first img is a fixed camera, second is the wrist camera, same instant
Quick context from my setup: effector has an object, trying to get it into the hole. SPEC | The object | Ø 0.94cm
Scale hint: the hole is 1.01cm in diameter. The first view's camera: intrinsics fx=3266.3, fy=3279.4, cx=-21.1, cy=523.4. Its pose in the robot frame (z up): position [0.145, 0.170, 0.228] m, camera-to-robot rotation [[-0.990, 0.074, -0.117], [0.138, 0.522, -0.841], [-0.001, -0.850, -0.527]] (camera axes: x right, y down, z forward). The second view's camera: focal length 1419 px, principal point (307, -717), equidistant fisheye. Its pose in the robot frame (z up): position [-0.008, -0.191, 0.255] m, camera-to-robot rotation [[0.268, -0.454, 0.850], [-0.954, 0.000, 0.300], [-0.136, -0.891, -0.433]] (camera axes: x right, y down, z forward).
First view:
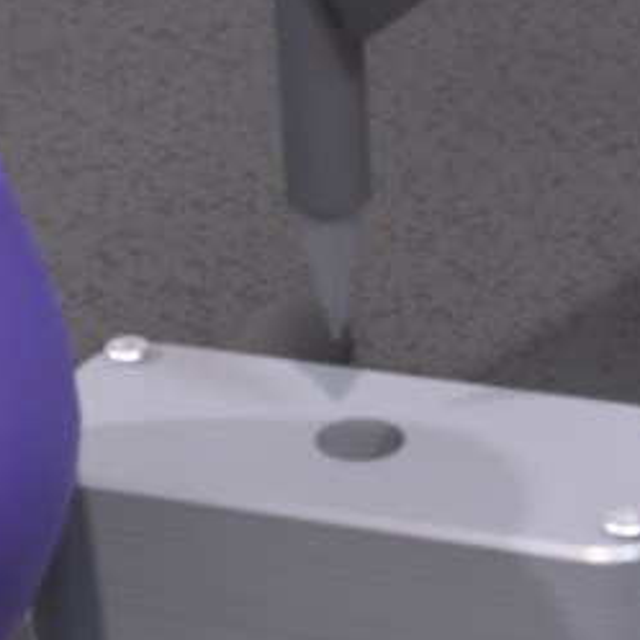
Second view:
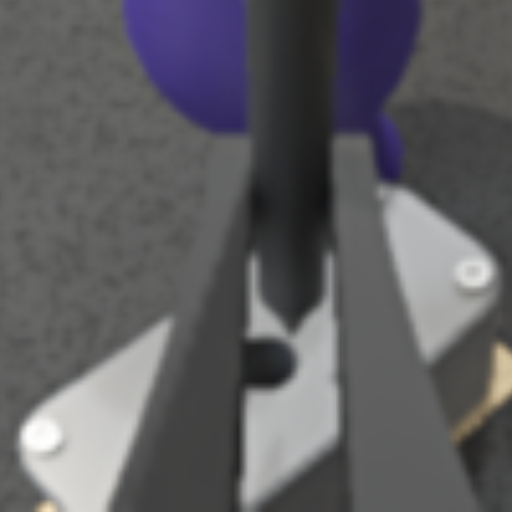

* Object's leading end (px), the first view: (336, 337)
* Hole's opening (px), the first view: (359, 439)
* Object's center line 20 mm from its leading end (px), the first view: (327, 166)
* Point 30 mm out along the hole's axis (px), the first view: (356, 192)
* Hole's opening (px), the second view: (264, 363)
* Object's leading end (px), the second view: (292, 335)
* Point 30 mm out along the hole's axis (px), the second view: (241, 279)
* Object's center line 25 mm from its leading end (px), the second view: (292, 261)
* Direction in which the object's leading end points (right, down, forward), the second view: [-0.01, 0.92, 0.40]
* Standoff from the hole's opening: 11 mm
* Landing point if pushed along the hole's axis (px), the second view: (298, 362)
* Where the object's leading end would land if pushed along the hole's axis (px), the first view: (337, 421)
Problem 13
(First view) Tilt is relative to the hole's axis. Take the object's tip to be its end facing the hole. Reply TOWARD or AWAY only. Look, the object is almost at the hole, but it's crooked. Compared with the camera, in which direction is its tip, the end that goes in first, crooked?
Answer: TOWARD
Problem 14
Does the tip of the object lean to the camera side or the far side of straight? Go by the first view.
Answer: It leans to the camera side, by 5°.
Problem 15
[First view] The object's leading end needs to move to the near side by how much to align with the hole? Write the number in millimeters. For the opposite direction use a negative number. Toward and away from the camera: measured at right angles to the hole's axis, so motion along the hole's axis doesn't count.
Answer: 4
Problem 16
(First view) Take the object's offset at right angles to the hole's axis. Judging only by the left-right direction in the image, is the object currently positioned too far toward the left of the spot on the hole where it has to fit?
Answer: Yes
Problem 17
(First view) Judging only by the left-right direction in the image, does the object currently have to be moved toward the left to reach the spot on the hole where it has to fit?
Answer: No
